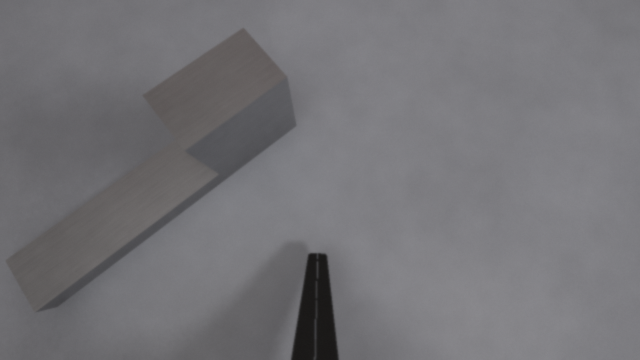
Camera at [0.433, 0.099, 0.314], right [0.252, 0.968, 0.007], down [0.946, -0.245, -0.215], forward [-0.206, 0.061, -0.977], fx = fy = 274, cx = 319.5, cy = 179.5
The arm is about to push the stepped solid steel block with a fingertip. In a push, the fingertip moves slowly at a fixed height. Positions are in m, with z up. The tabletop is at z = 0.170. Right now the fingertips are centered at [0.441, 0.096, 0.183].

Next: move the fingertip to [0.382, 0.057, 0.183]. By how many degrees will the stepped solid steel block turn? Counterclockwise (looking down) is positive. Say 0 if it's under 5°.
0

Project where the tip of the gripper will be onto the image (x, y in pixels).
[211, 160]
